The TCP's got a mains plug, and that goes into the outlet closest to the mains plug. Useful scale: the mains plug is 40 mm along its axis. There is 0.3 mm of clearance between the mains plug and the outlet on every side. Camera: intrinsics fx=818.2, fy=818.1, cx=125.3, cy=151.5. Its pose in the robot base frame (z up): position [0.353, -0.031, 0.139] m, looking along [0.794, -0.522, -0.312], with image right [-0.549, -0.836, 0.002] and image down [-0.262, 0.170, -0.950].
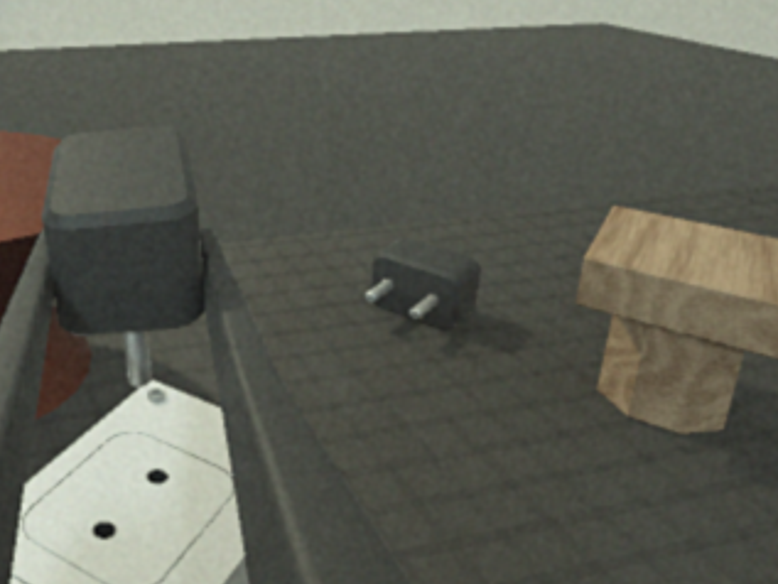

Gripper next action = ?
Swing the mains plug's top 6° to the right and 6° further from the camera, pivoting on its lower end. Turn it 36° clockwise, as seen from its top. Shift the mains plug 1.3 mm to the left and 1.6 mm nearer to the camera. Then push it straight in.
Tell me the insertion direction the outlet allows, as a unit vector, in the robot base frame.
[0.00, 0.00, -1.00]
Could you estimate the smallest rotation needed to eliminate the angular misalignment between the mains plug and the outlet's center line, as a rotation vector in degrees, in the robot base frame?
[8, 1, 0]
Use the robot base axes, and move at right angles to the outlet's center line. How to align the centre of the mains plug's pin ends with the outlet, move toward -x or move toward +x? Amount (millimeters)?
-x, 0.6 mm
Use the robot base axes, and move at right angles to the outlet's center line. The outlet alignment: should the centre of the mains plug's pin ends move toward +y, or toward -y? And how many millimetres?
+y, 2.0 mm
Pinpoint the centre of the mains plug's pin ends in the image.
(139, 349)
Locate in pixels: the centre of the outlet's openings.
(132, 502)
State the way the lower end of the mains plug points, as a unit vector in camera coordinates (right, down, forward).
[0.10, 0.91, 0.40]
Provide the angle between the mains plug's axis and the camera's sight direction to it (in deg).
53°
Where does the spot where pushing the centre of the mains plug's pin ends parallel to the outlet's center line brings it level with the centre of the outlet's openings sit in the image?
(138, 496)
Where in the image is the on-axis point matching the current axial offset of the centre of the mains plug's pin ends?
(132, 353)
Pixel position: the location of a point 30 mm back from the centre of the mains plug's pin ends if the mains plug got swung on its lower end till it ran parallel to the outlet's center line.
(140, 206)
